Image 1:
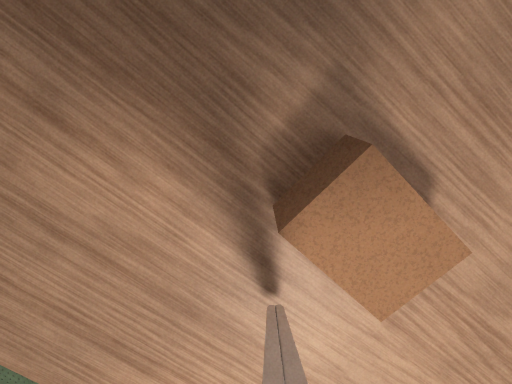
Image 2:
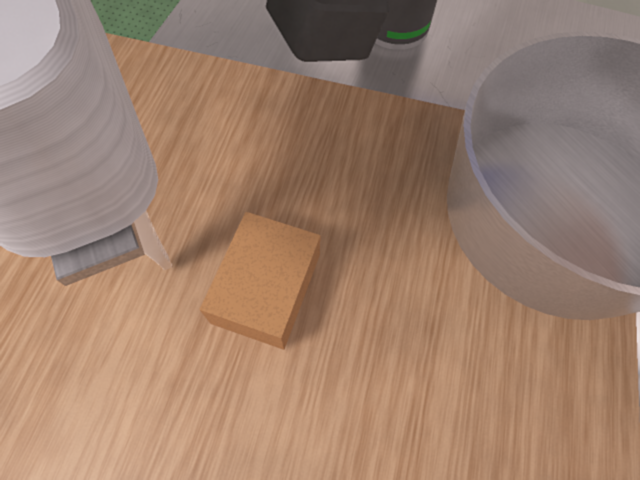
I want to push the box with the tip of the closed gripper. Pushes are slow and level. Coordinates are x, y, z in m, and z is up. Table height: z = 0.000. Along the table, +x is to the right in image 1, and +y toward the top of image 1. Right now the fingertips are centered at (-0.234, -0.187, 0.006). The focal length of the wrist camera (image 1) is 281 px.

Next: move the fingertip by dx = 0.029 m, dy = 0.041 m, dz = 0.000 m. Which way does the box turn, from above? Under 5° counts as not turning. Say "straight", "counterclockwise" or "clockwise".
straight

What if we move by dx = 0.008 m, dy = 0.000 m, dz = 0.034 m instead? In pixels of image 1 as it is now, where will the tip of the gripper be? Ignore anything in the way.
(304, 370)

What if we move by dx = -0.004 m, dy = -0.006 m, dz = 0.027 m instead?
(269, 365)

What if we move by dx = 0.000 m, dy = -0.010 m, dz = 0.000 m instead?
(274, 324)
